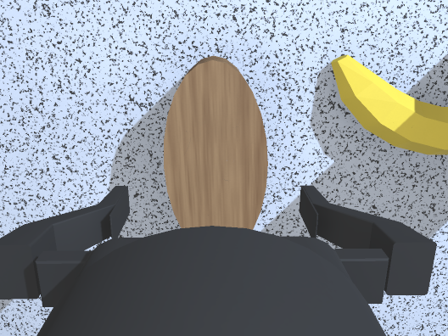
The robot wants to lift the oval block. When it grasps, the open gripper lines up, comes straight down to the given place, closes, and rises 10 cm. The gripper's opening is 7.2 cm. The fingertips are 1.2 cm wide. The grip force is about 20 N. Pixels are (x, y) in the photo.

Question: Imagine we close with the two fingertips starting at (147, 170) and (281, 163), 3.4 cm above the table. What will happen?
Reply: It's held firmly, and lifts cleanly.
